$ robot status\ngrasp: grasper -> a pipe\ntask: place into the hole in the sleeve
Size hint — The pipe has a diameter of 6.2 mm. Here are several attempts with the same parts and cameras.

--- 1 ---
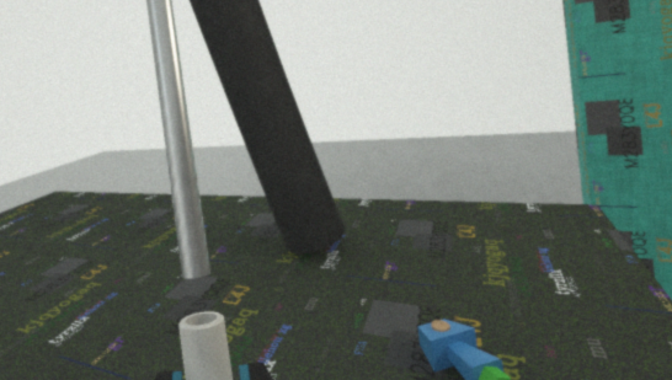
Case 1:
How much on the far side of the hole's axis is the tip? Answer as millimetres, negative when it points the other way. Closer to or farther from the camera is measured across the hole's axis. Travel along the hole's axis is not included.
0
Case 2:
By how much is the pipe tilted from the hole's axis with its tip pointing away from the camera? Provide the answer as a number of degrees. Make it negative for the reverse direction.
0
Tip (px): (196, 274)
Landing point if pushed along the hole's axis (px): (202, 319)

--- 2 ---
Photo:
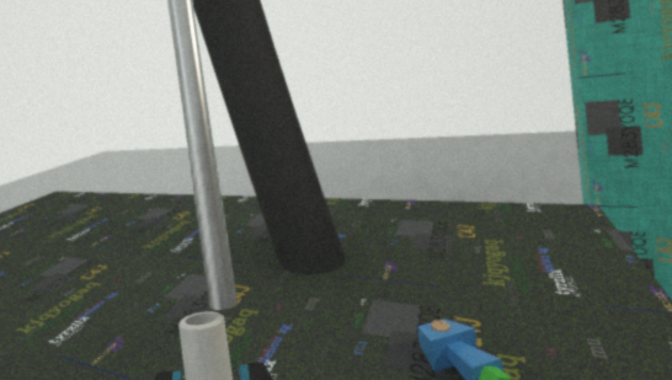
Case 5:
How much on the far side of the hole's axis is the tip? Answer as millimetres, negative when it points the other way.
2
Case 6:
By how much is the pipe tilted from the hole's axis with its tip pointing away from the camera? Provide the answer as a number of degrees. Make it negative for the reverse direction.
0
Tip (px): (223, 304)
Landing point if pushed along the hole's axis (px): (224, 311)

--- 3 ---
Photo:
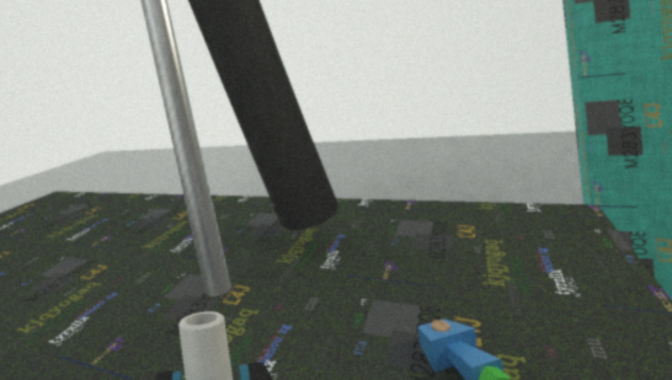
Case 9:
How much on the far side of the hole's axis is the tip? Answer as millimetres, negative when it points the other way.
8
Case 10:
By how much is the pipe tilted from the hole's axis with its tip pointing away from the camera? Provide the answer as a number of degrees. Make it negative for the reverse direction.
9
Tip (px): (218, 289)
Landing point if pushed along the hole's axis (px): (220, 304)

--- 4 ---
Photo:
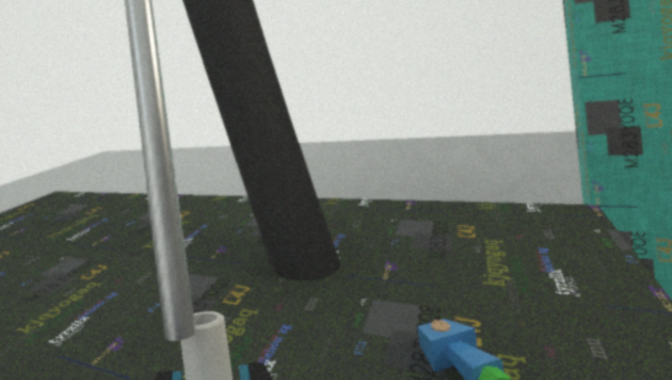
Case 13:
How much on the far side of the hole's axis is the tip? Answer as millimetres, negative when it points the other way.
-7
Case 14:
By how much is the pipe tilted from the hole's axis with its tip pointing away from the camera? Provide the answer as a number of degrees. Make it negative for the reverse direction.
0
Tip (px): (180, 334)
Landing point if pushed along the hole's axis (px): (180, 335)

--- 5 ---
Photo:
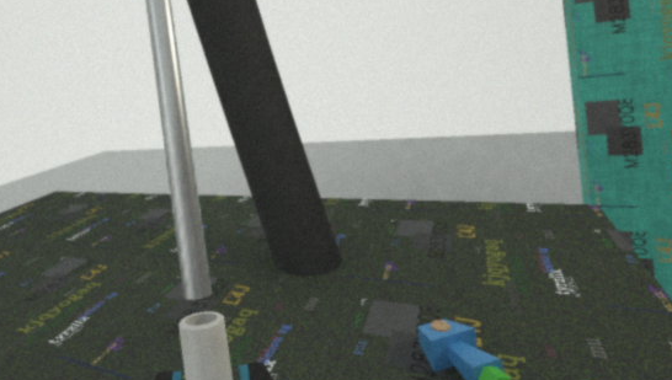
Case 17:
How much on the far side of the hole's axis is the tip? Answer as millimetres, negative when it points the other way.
0
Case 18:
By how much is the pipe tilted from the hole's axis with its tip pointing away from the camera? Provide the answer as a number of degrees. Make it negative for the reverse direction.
0
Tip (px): (197, 295)
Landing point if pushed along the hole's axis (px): (201, 319)

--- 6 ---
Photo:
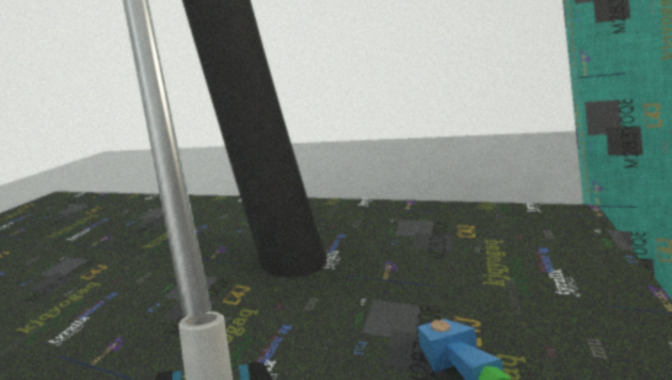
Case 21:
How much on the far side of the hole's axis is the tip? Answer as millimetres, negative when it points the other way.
-1
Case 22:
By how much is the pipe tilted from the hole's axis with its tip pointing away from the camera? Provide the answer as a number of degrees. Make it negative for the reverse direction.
-1
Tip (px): (197, 311)
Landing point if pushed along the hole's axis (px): (198, 321)

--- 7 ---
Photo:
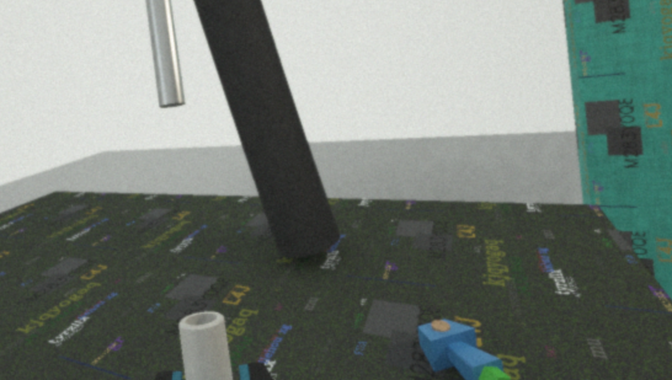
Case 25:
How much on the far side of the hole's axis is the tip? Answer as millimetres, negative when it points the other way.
0
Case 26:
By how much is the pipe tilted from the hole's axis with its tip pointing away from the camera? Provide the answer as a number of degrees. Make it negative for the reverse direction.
0
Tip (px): (172, 105)
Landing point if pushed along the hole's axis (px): (201, 319)

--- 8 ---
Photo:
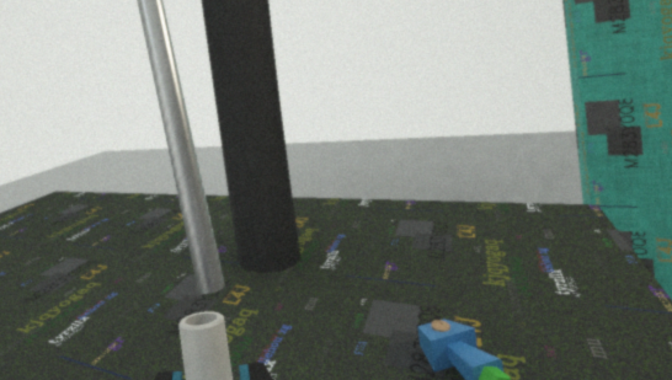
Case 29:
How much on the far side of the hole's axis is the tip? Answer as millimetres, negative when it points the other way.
5
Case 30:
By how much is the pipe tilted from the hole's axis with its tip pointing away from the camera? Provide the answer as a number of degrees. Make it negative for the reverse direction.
4
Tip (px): (211, 288)
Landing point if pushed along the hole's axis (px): (214, 309)
